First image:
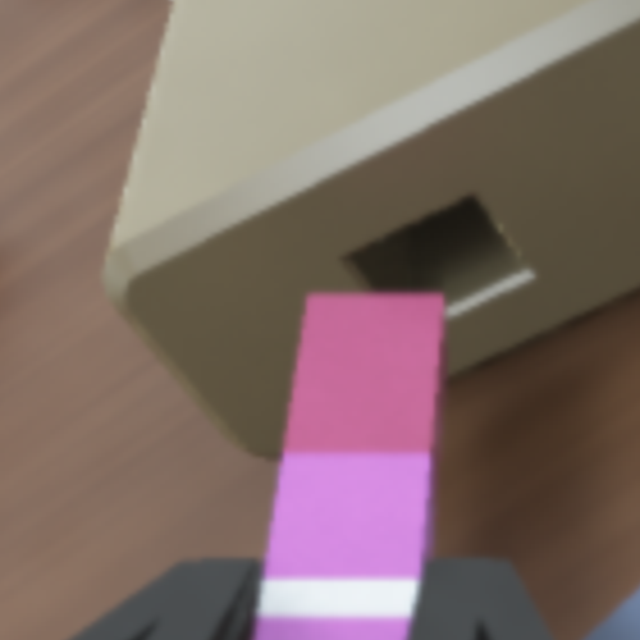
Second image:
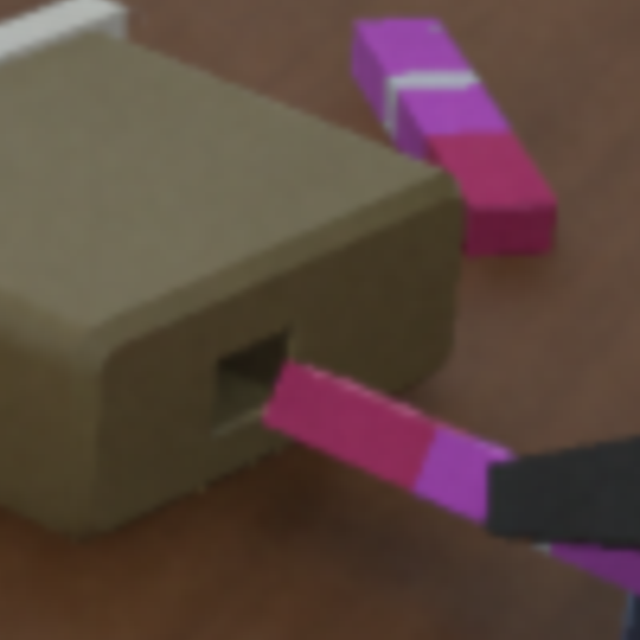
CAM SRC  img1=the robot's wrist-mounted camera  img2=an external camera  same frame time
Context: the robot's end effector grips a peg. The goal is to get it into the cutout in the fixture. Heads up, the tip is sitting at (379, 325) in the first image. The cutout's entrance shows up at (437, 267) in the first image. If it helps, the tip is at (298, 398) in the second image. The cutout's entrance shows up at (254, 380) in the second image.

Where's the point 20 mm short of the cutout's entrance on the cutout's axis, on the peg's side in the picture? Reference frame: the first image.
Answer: (422, 435)

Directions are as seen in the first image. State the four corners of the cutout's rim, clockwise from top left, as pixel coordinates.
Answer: (347, 260), (473, 198), (526, 273), (402, 333)

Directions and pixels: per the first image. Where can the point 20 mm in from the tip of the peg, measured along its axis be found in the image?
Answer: (358, 504)

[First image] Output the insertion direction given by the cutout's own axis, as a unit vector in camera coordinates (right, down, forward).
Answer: [0.00, -0.68, 0.74]

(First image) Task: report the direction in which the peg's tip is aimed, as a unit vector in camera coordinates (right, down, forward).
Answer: [0.00, -0.68, 0.74]

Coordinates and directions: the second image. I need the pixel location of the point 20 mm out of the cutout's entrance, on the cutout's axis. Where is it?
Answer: (417, 454)

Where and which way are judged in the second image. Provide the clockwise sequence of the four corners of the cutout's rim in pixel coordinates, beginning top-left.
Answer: (218, 363), (294, 328), (289, 398), (214, 433)

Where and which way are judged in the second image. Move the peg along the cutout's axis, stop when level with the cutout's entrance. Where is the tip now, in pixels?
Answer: (234, 369)

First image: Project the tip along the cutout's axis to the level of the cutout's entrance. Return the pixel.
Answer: (386, 262)

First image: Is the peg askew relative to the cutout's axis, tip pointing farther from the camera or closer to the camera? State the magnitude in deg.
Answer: 0°

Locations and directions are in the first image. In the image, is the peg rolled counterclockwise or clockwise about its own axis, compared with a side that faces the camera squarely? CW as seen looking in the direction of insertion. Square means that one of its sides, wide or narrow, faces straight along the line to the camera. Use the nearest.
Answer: counterclockwise

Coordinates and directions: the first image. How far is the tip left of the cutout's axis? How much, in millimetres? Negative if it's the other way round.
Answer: 4

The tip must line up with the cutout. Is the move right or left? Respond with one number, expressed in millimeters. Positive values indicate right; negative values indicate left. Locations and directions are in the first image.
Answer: 4

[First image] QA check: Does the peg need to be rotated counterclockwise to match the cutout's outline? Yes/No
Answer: Yes

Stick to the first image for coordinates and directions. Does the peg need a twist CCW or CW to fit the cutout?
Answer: It needs a 30° twist CCW.
